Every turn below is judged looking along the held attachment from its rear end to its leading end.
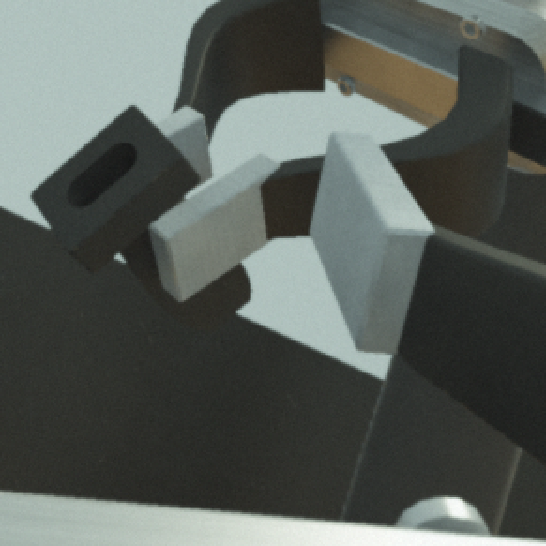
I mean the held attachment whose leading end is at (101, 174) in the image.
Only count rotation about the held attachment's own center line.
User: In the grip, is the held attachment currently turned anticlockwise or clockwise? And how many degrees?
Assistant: anticlockwise, 8°

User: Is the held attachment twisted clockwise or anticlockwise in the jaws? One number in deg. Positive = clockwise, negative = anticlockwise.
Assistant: -8
